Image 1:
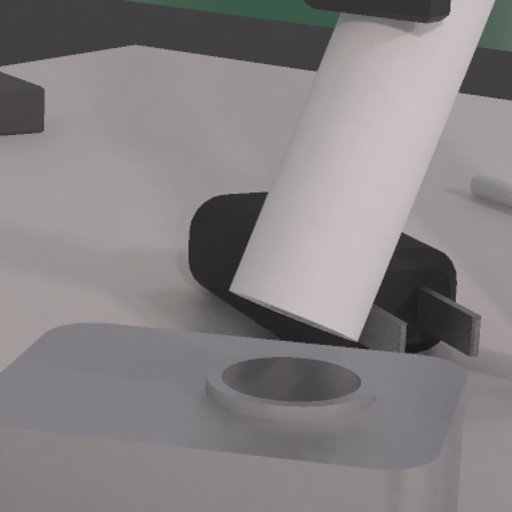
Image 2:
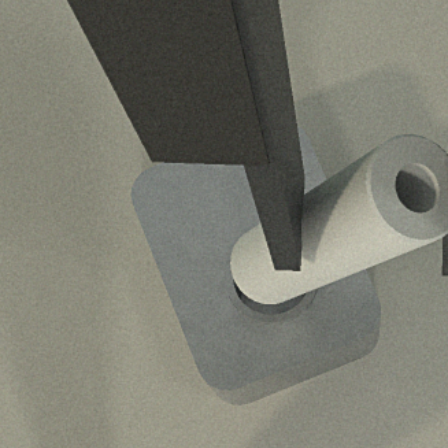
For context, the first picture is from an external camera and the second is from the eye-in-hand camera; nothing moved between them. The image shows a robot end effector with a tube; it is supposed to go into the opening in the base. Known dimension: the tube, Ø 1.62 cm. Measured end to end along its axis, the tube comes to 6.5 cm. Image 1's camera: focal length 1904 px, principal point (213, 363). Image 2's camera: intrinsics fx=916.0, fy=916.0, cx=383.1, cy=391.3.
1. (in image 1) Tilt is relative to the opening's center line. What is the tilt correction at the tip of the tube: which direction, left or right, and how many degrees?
Right, 19.2°
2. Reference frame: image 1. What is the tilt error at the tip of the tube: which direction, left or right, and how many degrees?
Left, 19.2°
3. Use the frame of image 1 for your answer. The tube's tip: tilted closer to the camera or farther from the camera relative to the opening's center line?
closer
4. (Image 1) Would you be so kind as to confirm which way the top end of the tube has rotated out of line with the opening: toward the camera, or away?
Away
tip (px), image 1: (293, 316)
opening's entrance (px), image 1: (291, 378)
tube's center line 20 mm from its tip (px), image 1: (357, 158)
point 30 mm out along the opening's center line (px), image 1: (303, 128)
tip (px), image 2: (267, 265)
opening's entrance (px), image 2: (271, 277)
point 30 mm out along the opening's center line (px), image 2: (255, 227)
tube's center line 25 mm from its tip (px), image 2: (313, 241)
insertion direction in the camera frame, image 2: [-0.02, 0.18, 0.98]
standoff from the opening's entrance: 7.7 mm
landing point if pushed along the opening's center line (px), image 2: (271, 277)
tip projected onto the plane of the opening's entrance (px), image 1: (290, 378)
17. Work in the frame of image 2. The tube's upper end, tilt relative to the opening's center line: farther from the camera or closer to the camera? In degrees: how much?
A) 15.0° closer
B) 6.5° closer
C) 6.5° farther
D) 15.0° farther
A
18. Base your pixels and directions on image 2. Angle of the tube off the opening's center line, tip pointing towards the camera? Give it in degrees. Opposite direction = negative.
-15.0
